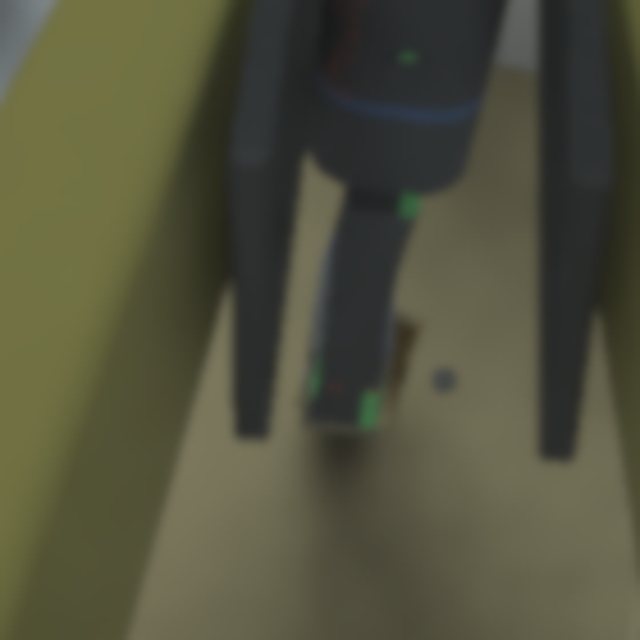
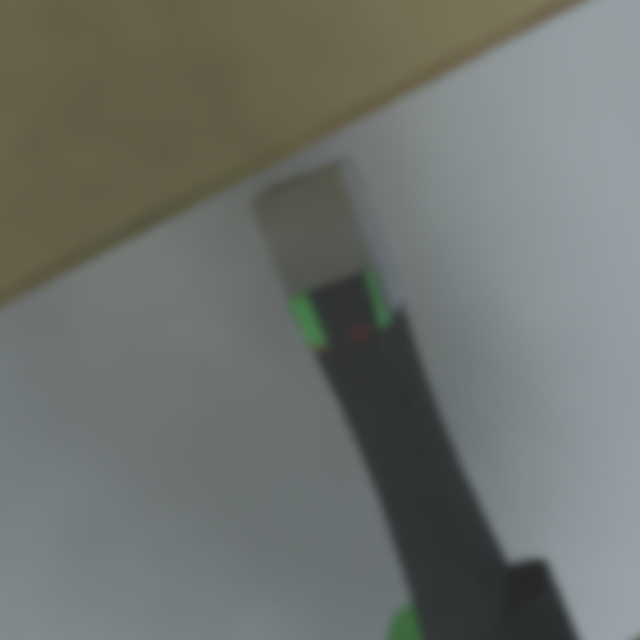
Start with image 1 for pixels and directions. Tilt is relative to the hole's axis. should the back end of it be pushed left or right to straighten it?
left
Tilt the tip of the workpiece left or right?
Right
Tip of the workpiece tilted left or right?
Left
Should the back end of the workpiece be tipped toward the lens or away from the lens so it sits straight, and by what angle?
Away from the lens, 2°
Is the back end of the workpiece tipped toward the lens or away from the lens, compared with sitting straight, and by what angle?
Toward the lens, 2°
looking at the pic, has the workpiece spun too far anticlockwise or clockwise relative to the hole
anticlockwise
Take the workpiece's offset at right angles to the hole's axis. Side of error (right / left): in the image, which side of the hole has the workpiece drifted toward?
Left
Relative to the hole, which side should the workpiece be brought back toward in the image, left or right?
Right
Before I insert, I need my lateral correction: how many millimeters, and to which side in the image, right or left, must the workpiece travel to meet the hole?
1 mm, right
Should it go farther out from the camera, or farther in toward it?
Farther out from the camera, 3 mm.
